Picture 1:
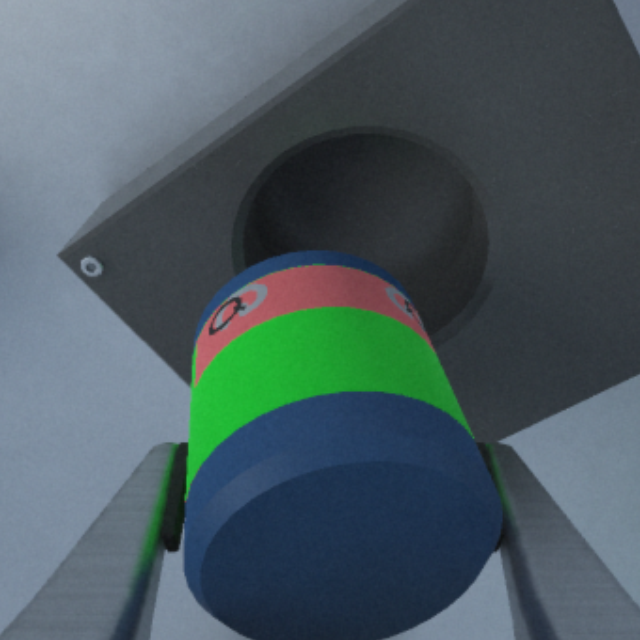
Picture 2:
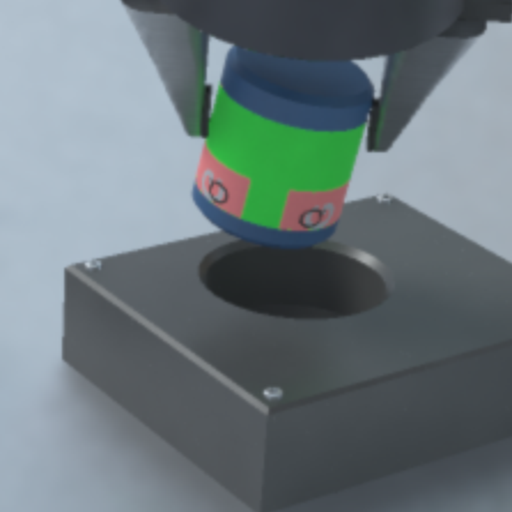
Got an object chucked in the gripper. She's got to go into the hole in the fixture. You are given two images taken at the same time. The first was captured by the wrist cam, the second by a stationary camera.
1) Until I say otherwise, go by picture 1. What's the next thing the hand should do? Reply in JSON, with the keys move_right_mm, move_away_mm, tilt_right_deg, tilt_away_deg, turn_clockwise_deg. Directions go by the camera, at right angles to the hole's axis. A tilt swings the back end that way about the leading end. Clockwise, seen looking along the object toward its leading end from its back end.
{"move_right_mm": 10.1, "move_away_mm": -6.6, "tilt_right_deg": -10, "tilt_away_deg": -3, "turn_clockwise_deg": 0}
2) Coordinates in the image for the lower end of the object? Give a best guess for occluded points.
[307, 341]
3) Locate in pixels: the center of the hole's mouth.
[365, 257]
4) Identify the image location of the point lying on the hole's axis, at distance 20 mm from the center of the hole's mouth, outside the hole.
[367, 312]
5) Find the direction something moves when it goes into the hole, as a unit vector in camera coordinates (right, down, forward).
[0.02, -0.46, 0.89]
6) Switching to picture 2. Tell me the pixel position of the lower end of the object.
[262, 215]
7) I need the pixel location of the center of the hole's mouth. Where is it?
[296, 275]
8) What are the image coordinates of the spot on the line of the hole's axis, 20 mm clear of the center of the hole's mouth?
[301, 206]
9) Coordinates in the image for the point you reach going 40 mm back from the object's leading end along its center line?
[299, 76]
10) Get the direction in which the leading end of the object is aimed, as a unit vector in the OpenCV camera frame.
[-0.23, 0.88, 0.42]
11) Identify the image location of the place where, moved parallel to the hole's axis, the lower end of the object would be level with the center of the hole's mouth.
[257, 283]
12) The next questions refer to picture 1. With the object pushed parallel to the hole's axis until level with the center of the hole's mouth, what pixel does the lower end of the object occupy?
[313, 284]
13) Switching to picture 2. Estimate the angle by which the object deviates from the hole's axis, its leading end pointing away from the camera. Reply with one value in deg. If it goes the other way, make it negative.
3
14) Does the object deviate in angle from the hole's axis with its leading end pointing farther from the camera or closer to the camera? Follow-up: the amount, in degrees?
farther, 3°
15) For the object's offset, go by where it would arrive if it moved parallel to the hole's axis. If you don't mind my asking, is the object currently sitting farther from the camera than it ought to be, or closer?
closer
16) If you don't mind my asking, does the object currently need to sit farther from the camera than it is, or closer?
farther
